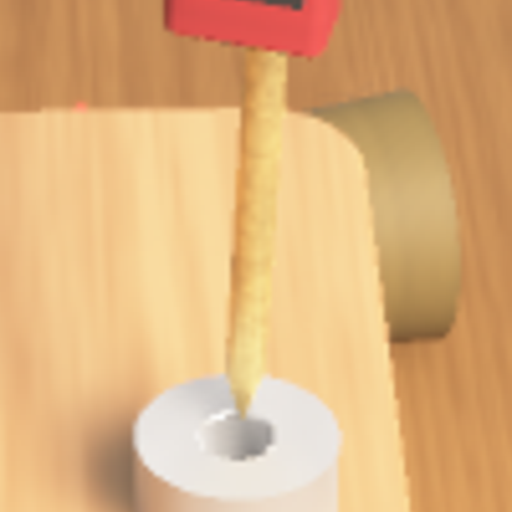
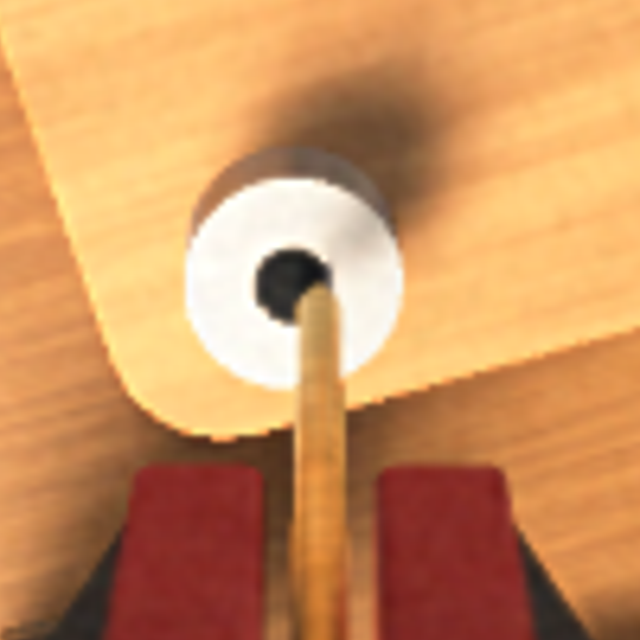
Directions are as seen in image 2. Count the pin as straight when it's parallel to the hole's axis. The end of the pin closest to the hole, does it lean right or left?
It leans right.

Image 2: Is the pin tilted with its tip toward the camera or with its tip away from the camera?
It's tilted 2.4° with its tip toward the camera.

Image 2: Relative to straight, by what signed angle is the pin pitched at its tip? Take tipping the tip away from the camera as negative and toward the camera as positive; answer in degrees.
+2.4°

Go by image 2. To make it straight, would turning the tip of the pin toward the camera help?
No

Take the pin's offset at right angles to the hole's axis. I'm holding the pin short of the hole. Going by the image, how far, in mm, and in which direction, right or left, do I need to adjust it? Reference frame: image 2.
1.9 mm, left

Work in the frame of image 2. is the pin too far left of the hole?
no
